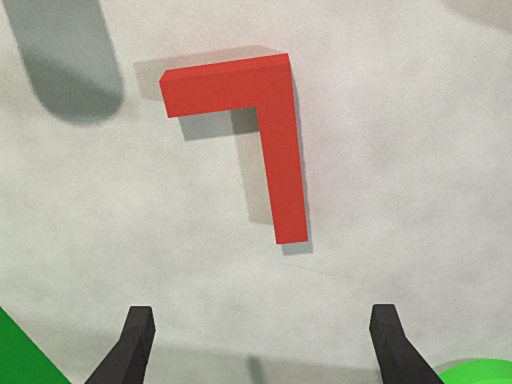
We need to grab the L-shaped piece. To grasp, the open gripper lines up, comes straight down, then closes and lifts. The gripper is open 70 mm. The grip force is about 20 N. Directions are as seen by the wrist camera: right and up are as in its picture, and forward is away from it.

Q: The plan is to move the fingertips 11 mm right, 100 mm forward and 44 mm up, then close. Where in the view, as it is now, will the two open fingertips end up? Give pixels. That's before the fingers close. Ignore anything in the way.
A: [216, 187] and [344, 185]

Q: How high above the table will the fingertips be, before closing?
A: 15 mm

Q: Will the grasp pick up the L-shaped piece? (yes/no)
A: yes
